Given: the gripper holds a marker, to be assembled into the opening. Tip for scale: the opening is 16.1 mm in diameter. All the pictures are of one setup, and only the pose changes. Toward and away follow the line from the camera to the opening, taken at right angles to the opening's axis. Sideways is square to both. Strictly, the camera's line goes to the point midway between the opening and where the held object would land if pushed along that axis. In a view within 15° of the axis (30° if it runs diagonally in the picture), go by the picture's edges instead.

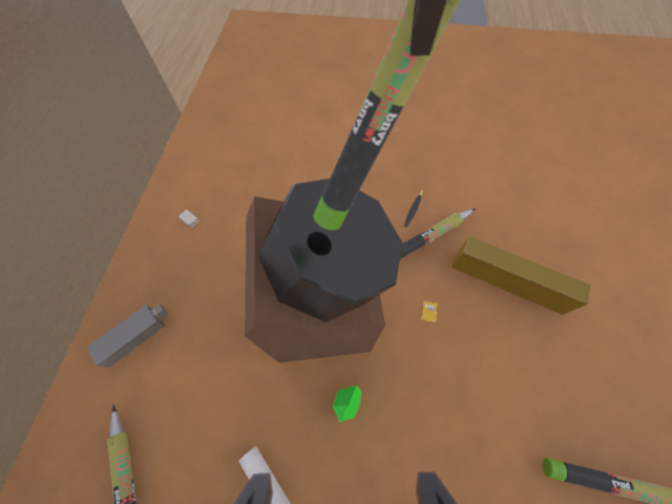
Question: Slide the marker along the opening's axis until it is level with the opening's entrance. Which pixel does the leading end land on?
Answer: (311, 240)
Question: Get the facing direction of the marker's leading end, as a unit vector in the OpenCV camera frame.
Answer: [-0.37, 0.67, 0.64]

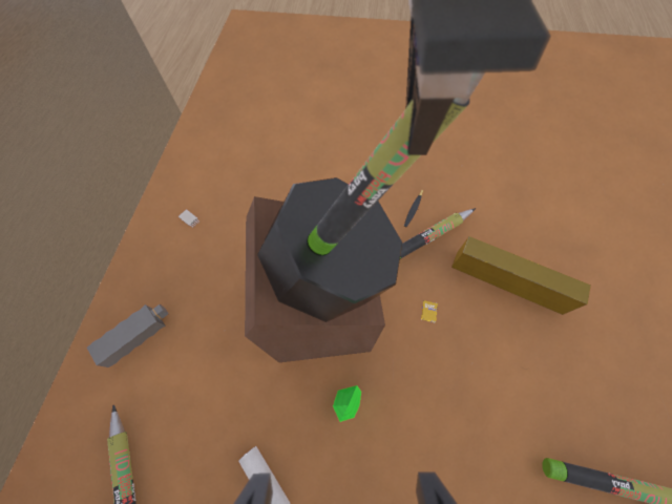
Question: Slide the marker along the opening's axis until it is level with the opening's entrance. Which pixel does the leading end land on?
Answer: (319, 243)
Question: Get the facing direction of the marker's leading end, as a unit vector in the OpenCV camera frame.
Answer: [-0.43, 0.44, 0.79]
